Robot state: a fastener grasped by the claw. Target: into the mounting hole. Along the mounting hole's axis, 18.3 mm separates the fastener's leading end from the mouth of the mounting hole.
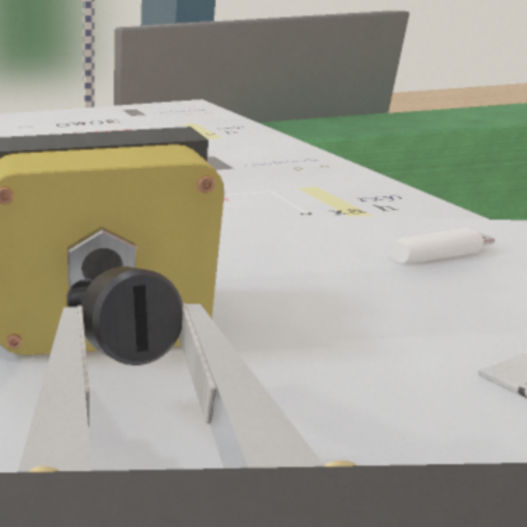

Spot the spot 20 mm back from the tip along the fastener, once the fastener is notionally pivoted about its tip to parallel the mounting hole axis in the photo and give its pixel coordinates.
(94,337)
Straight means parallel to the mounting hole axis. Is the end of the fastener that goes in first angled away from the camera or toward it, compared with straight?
away
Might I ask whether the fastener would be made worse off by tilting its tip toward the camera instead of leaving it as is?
No
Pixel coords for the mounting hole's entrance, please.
(102,267)
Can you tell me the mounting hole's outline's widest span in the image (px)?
42
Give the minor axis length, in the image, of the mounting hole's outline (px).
38
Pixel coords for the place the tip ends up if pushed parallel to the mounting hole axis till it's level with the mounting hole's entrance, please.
(77,269)
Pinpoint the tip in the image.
(84,298)
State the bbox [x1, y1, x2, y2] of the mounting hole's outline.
[81, 247, 123, 286]
